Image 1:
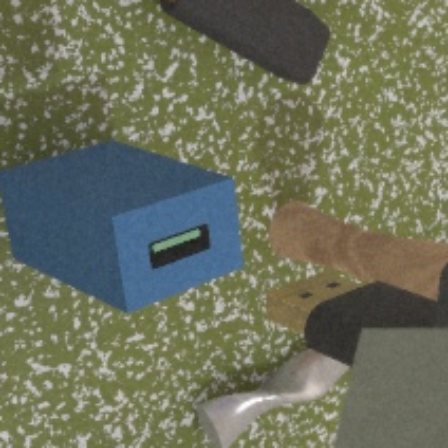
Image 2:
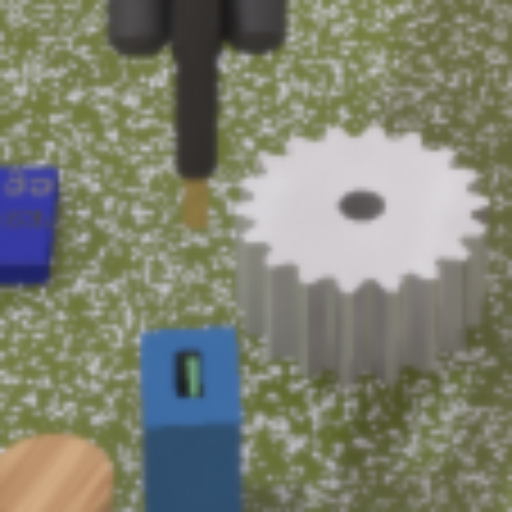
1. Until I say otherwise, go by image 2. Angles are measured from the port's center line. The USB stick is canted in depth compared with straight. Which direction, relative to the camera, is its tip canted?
Toward the camera

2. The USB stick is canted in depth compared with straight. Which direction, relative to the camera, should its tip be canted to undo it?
Away from the camera

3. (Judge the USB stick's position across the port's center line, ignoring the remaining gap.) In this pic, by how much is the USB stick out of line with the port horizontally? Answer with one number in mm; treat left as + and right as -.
-1.6 mm

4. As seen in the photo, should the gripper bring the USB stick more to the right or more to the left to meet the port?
It should bring it more to the left.

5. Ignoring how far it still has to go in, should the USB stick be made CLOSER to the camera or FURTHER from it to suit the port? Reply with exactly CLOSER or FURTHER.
CLOSER

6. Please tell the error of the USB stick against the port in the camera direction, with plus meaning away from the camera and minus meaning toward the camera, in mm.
+3.0 mm

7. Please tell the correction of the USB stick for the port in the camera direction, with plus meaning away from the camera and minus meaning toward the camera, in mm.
-3.0 mm
